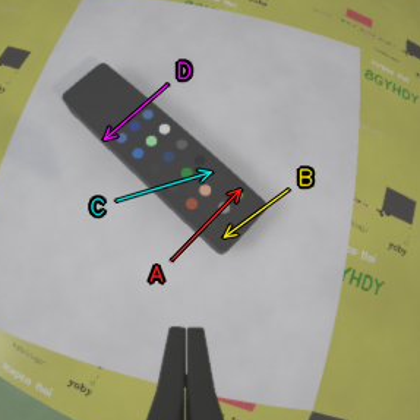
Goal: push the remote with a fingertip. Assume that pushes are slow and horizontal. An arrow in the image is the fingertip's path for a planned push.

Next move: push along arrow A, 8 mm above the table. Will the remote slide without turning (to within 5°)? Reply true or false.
false
